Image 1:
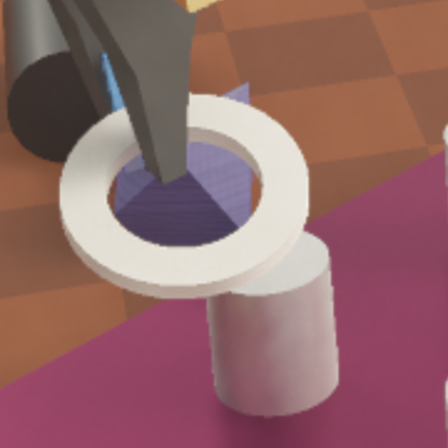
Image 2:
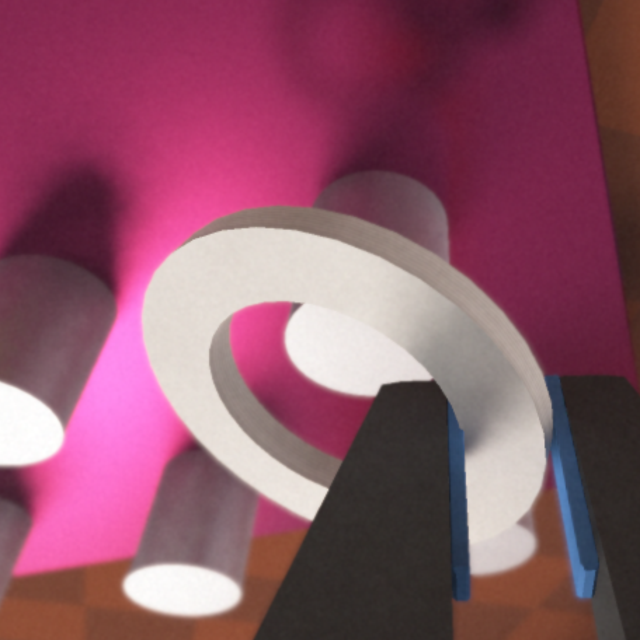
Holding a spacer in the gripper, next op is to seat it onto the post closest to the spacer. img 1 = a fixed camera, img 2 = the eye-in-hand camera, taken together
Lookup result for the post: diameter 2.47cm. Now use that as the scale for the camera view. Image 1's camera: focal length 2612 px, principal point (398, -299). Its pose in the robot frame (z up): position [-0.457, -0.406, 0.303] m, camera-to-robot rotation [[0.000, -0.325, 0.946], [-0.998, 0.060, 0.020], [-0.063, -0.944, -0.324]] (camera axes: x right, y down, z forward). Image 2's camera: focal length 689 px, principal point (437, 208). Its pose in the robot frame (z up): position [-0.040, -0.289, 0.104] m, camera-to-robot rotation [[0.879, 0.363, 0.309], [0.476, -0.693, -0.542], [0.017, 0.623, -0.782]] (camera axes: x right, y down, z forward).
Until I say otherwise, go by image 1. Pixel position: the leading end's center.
(185, 200)

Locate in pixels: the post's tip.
(266, 260)

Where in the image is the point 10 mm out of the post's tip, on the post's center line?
(261, 215)

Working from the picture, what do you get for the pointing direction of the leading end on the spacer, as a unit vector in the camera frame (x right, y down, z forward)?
[-0.03, 0.78, 0.62]

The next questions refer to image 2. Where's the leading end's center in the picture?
(346, 381)

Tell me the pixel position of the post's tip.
(369, 344)

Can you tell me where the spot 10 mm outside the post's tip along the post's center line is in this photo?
(365, 401)

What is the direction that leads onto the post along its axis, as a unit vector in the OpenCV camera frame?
[-0.02, -0.62, 0.78]

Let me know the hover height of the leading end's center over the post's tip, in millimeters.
18.7

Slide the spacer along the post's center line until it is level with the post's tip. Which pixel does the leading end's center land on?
(358, 267)

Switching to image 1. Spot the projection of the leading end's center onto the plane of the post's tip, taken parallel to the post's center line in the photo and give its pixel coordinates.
(193, 286)

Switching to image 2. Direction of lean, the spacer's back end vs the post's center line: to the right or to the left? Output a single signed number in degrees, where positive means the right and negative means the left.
-20

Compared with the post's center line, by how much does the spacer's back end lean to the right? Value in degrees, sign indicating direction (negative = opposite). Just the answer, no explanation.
-20

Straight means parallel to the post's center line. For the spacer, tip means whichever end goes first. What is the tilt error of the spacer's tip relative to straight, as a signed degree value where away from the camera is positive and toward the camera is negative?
+3°

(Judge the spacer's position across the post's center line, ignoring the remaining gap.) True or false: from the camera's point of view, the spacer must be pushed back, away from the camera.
True

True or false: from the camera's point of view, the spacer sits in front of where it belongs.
True

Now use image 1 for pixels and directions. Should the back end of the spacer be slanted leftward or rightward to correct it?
It should be slanted leftward.

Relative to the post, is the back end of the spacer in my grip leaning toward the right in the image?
Yes

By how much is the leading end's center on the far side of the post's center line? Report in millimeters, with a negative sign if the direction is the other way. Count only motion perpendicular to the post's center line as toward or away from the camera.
-6.4

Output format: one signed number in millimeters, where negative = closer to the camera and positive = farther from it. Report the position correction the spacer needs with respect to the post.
6.4
